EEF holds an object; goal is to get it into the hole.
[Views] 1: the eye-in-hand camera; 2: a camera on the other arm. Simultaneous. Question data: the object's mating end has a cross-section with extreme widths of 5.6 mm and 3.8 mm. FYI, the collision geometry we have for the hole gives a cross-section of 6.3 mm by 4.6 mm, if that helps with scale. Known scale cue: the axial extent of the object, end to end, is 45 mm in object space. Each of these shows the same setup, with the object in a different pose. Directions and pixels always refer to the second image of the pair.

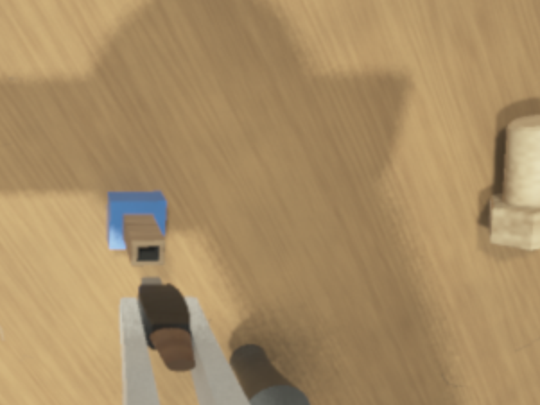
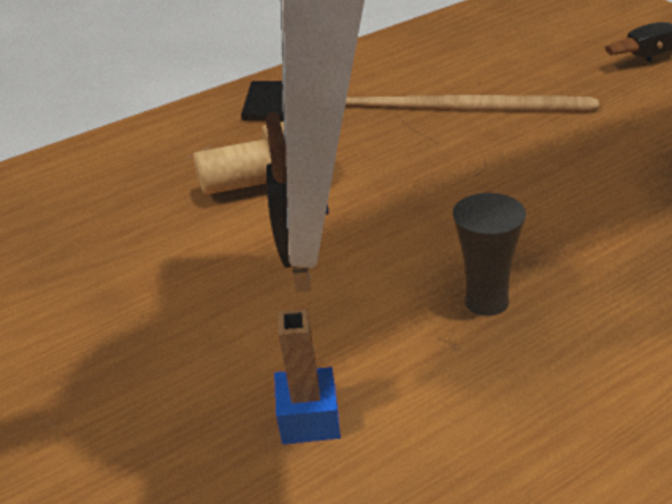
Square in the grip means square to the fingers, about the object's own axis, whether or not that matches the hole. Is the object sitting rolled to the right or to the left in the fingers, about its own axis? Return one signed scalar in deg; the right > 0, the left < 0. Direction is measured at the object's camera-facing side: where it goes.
0

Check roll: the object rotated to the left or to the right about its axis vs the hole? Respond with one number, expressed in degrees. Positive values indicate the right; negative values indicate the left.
0

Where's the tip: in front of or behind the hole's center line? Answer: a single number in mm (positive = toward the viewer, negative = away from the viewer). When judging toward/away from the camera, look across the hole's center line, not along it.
1.3
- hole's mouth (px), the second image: (293, 320)

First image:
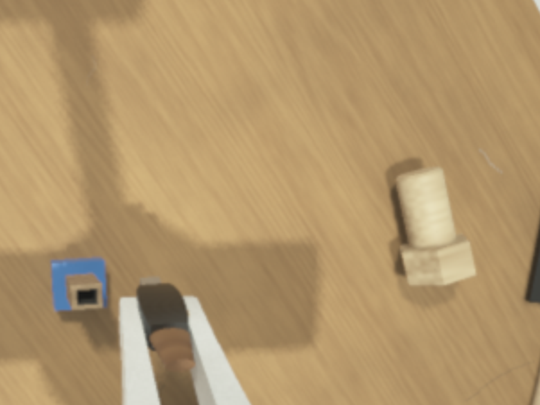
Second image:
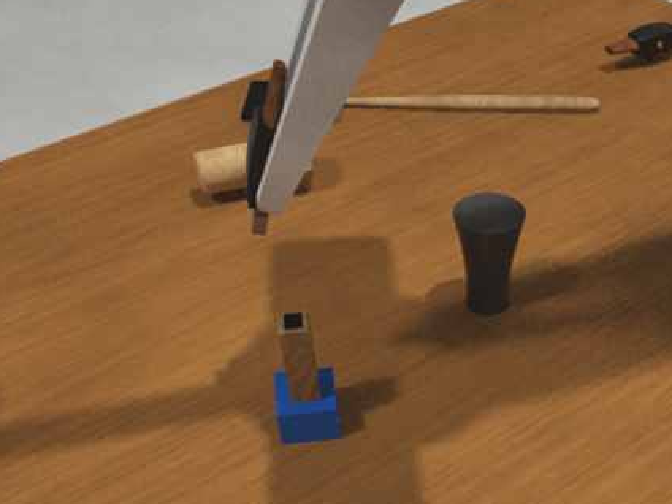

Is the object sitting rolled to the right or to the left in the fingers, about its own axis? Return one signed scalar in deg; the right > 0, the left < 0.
4

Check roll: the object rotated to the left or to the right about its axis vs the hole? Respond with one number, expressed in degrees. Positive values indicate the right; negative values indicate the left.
2

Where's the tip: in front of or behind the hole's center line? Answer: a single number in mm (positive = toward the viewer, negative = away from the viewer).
-16.9
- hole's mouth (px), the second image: (293, 320)

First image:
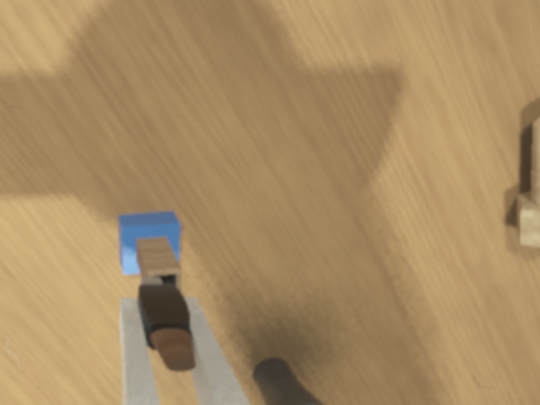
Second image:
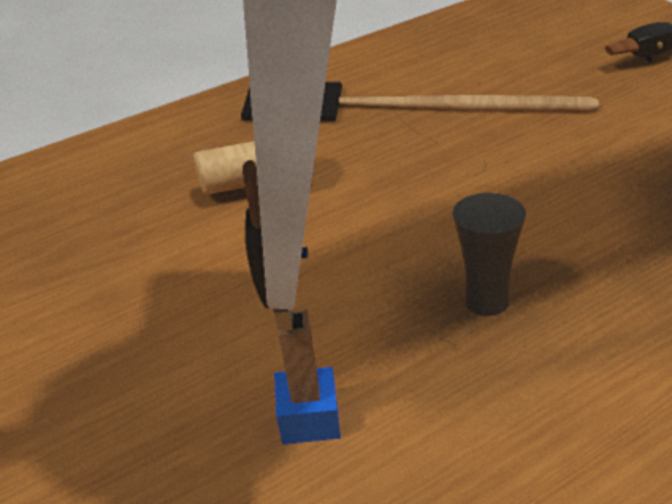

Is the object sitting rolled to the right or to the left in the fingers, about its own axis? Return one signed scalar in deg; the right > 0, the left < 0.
0

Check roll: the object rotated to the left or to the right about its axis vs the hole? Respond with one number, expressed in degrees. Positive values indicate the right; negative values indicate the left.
-3

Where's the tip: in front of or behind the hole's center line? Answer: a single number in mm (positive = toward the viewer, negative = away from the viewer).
4.7
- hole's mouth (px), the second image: (293, 320)

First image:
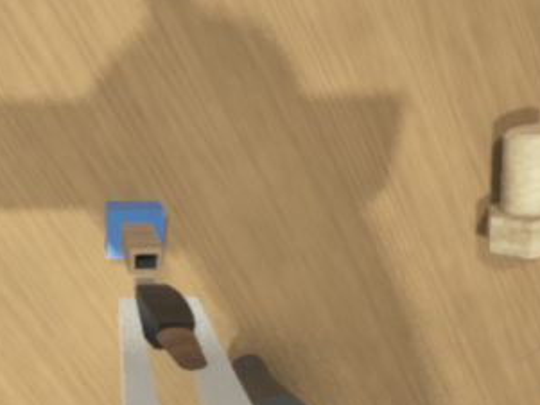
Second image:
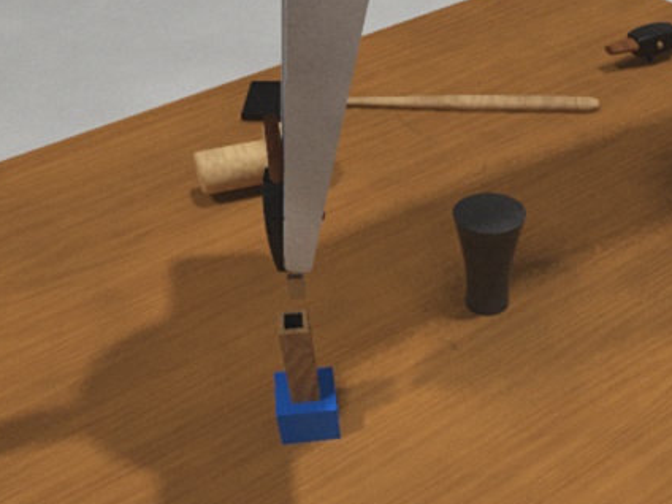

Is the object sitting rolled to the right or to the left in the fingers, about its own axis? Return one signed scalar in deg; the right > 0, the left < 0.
-4

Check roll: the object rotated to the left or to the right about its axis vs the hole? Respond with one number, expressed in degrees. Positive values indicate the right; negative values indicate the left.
-4

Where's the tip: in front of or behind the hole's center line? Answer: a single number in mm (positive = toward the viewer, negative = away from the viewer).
2.5
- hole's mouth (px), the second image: (293, 320)

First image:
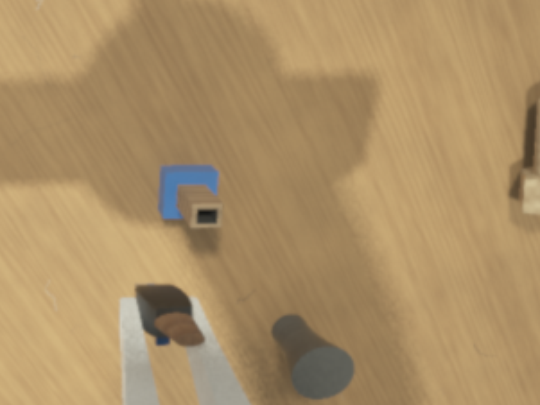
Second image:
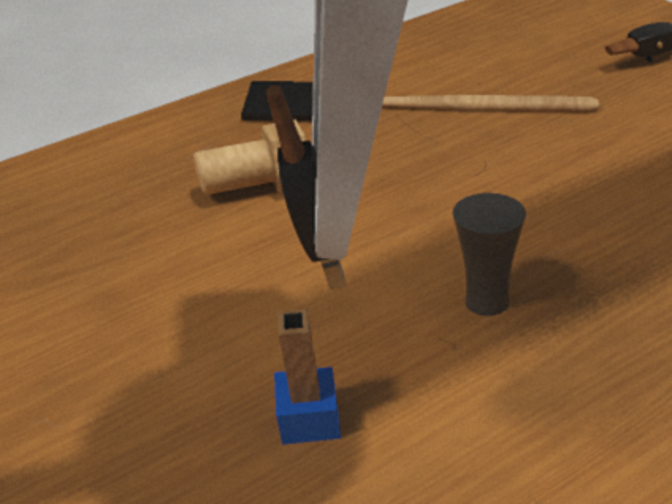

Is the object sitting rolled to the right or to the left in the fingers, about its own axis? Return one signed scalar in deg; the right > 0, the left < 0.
1

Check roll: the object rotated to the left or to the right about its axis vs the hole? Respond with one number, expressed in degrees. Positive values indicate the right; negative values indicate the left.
1

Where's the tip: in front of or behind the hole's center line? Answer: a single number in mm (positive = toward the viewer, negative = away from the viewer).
24.4
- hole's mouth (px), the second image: (293, 320)

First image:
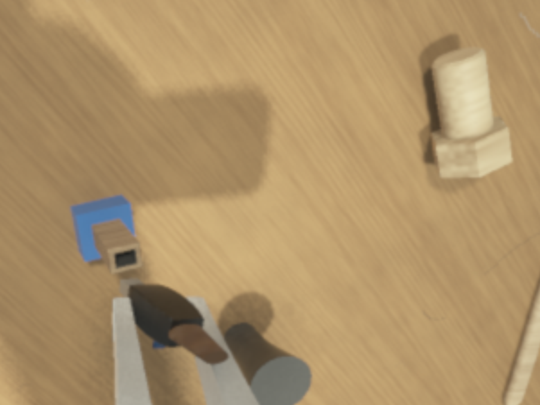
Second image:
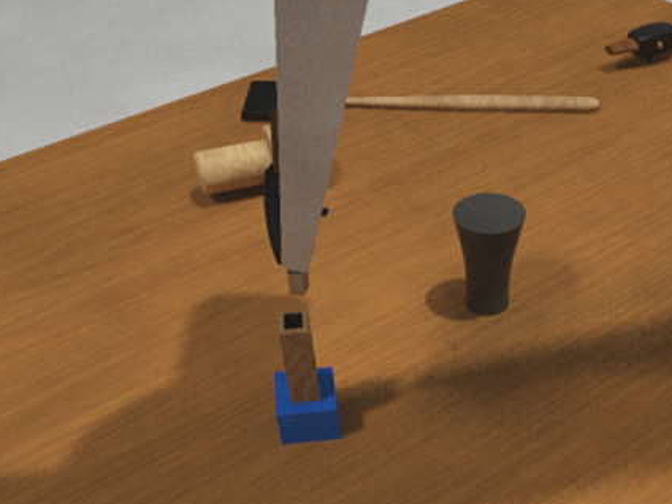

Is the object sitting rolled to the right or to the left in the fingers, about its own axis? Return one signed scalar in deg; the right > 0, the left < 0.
-6

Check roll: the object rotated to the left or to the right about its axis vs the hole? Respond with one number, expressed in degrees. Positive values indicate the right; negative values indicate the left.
-16

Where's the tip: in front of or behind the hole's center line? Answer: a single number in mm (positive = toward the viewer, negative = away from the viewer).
2.9
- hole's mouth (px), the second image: (293, 320)
